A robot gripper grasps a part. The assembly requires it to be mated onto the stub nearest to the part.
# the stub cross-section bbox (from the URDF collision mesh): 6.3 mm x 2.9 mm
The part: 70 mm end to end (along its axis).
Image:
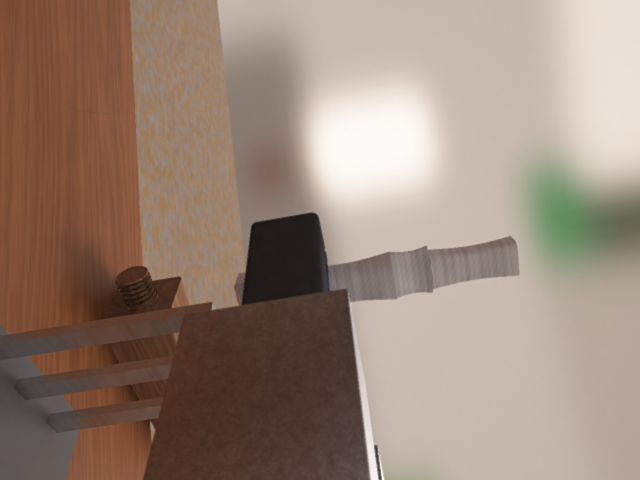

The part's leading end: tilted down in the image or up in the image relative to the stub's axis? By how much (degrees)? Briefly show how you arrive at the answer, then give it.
Leading end at x=241, y=299
50 mm back along its center line: x=434, y=268
If it were straight, that would be at x=434, y=268
The difference has a component of 0.0 px down in the image
At about 3.99 px/mm, that's 0.0 / 3.99 = 0.0 mm
Its rear end leans asin(0.0 / 50) = 0° that way
So: 0°

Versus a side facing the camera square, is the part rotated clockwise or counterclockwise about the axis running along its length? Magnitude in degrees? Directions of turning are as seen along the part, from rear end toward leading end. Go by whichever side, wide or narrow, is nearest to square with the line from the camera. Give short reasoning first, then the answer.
Across its leading end, its midline runs from x=235, y=278 to x=246, y=320
Square to the camera, that would run from x=237, y=277 to x=244, y=322
So it's rolled about 23° counterclockwise
So: 23° counterclockwise

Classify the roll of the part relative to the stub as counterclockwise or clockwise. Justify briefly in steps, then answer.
Across its leading end, its midline runs from x=235, y=278 to x=246, y=320
Matched to the stub, that would run from x=234, y=284 to x=246, y=314
So it's rolled about 24° clockwise
So: Clockwise

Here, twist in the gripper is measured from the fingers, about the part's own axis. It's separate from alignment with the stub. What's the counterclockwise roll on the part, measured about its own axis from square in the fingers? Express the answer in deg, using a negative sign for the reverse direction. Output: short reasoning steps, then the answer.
Across its leading end, its midline runs from x=235, y=278 to x=246, y=320
Square in the fingers, that would run from x=235, y=281 to x=246, y=316
So it's rolled about 15° clockwise
So: -15

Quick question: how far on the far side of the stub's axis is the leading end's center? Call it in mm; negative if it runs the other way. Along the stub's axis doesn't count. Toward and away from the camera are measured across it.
2.2

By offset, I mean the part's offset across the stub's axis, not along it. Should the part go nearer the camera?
Yes

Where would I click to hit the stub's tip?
x=215, y=314

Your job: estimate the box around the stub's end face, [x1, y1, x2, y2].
[211, 301, 219, 326]

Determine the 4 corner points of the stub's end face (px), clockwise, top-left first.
x=212, y=301, x=219, y=317, x=218, y=326, x=211, y=310

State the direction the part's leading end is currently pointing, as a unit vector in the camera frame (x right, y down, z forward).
[-0.98, 0.16, 0.08]

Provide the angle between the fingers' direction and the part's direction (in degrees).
90

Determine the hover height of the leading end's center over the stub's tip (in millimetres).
6.5

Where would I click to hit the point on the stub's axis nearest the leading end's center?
x=240, y=310

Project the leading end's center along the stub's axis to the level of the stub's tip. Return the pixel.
x=216, y=303

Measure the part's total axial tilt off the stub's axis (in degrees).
0
